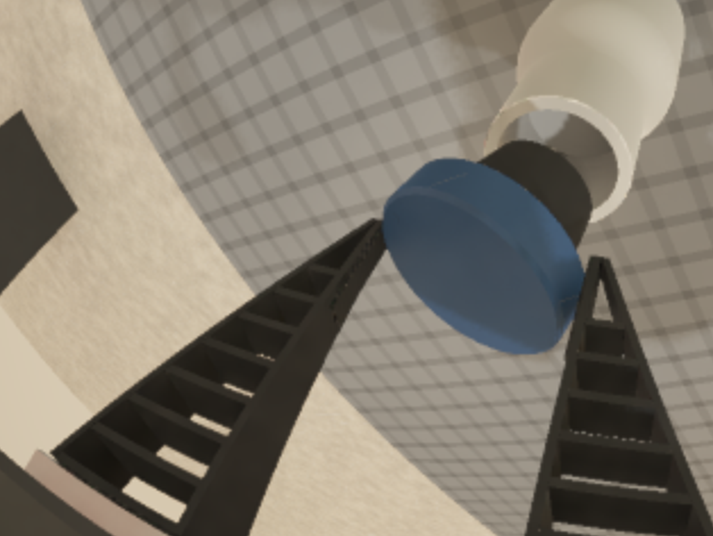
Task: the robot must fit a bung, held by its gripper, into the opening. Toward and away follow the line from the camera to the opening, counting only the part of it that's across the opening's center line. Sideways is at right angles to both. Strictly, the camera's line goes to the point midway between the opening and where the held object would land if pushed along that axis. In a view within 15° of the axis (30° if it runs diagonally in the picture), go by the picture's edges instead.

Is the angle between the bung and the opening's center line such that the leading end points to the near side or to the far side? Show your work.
If it were straight, the bung would be seen about 39° from end-on
It's seen about 50° from end-on
Its rear end leans 50 - 39 = 11° to the far side, so its leading end points to the near side
Answer: Near side

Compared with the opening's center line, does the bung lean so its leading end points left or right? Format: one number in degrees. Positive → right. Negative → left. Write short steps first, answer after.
Leading end at (540, 189)
20 mm back along its center line: (491, 248)
If it were straight, that would be at (516, 249)
The difference has a component of 23.8 px left
At about 5.07 px/mm, that's 23.8 / 5.07 = 4.7 mm
Its rear end leans asin(4.7 / 20) = 14° that way, so its leading end points right
Answer: 14

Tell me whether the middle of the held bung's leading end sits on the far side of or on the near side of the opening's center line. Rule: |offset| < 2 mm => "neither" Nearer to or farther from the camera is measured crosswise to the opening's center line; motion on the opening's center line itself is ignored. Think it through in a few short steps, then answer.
Leading end at (540, 189), opening at (556, 165)
Gap along the axis ≈ 16.3 mm
Pushed straight in, it lands at (557, 151)
Its miss has a component of 14.1 px to the near side
Scale that way ≈ 3.37 px/mm
Offset = 14.1 / 3.37 = 4.2 mm
Answer: Near side

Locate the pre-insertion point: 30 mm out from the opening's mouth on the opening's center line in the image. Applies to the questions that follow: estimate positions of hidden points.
(523, 244)

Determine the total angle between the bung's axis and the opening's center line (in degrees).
17°
